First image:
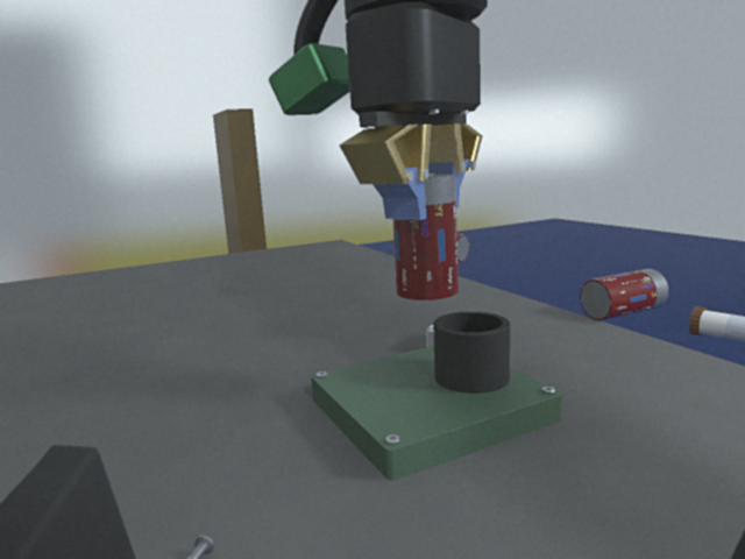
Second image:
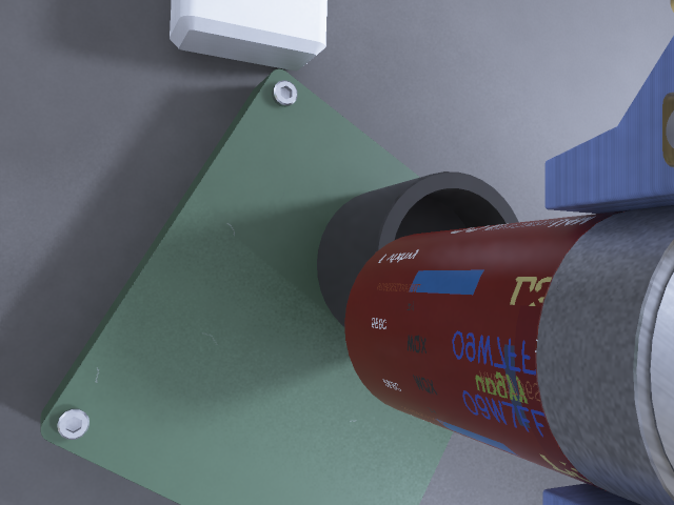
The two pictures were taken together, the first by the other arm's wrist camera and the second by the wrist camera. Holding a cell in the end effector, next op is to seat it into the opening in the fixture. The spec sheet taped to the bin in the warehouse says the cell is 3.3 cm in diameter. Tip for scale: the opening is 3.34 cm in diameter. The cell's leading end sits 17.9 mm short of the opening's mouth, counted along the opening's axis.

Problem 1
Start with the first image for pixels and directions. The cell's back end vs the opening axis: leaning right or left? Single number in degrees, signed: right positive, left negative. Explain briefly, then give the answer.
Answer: Leading end at (427, 292)
30 mm back along its center line: (425, 236)
If it were straight, that would be at (425, 236)
The difference has a component of 0.7 px left
At about 1.93 px/mm, that's 0.7 / 1.93 = 0.4 mm
Its back end leans asin(0.4 / 30) = 1° that way, so its leading end points right
Answer: -1
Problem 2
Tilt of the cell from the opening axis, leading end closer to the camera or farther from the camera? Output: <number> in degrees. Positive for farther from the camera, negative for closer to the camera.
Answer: 0
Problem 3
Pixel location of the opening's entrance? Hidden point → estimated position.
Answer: (471, 322)
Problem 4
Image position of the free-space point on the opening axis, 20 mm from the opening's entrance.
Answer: (470, 286)
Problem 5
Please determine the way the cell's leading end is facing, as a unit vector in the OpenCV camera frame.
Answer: [0.06, 0.97, 0.24]
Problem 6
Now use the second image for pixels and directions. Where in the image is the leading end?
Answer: (424, 322)
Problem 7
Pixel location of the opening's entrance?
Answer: (457, 262)
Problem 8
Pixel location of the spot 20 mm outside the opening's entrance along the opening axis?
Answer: (517, 259)
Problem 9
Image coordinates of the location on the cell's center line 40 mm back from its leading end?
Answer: (592, 344)
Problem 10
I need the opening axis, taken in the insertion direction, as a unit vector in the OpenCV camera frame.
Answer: [-0.42, 0.04, 0.91]
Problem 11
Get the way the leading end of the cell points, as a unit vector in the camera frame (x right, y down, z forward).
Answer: [-0.41, 0.03, 0.91]
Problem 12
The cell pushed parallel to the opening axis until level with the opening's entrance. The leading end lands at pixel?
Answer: (378, 318)
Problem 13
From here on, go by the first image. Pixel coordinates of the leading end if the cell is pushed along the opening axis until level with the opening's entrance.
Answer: (428, 324)
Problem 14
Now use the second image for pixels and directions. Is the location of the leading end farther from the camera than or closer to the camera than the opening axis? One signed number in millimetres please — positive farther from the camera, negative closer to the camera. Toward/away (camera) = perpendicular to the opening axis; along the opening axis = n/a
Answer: -19.7
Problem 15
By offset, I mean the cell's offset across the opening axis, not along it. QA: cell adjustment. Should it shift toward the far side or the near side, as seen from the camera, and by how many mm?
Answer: Far side, 19.7 mm
